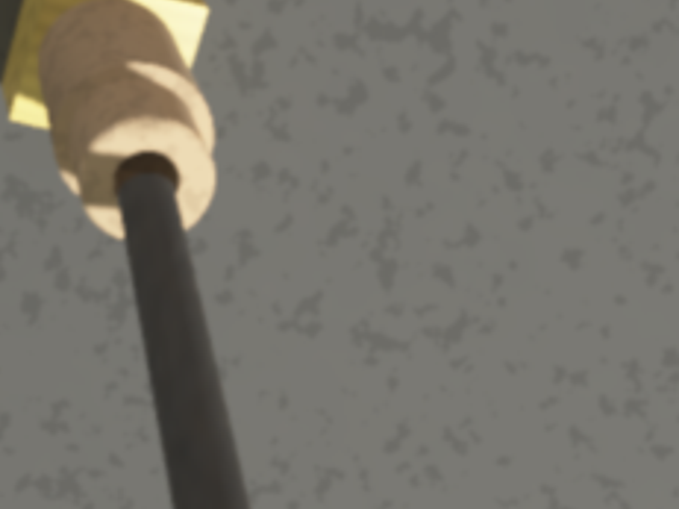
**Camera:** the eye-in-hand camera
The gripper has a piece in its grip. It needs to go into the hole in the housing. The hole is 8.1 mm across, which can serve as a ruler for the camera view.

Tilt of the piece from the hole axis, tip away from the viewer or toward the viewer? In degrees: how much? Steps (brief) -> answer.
If it were straight, the piece would be seen about 27° from end-on
It's seen about 38° from end-on
Its rear end leans 38 - 27 = 11° away from the viewer, so its tip points toward the viewer
So: 11° toward
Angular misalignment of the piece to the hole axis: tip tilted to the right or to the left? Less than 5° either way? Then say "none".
none
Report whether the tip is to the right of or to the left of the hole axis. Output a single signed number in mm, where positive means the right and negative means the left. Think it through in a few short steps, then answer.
Tip at (146, 197), hole at (146, 181)
Gap along the axis ≈ 2.5 mm
Pushed straight in, it lands at (143, 188)
Its miss has a component of 4.8 px to the left
Scale that way ≈ 8.49 px/mm
Offset = 4.8 / 8.49 = 0.6 mm
So: -0.6
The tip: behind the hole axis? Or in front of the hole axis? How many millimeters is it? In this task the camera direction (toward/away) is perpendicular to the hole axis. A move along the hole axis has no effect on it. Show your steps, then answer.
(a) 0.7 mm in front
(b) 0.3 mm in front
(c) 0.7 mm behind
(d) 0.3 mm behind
Tip at (146, 197), hole at (146, 181)
Gap along the axis ≈ 2.5 mm
Pushed straight in, it lands at (143, 188)
Its miss has a component of 5.8 px away from the viewer
Scale that way ≈ 7.78 px/mm
Offset = 5.8 / 7.78 = 0.7 mm
So: c
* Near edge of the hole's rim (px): (137, 151)
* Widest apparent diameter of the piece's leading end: 60 px
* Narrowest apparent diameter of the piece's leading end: 48 px
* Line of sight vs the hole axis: 27°
